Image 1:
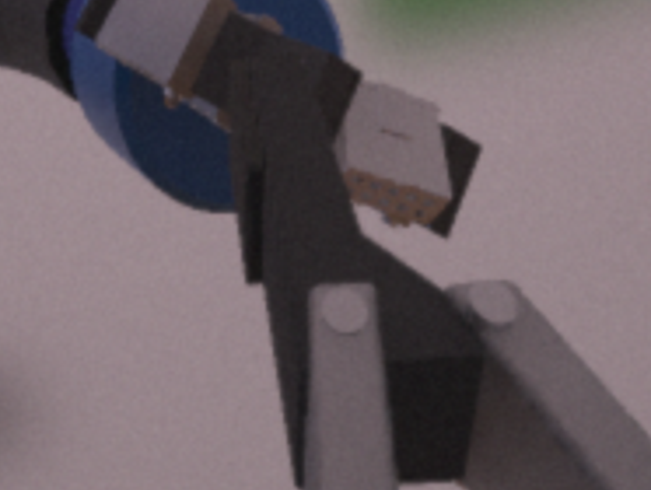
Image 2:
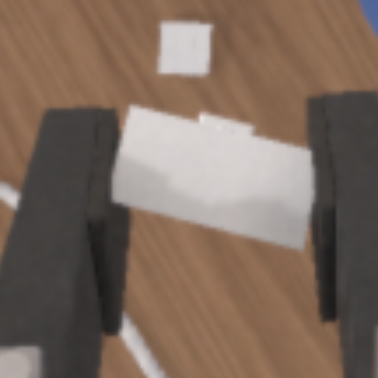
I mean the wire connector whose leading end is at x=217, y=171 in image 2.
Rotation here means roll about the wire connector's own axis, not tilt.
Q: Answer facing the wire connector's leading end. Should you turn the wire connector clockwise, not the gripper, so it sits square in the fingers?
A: yes
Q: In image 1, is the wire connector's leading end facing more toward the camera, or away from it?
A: toward
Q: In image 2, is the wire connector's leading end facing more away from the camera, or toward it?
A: away
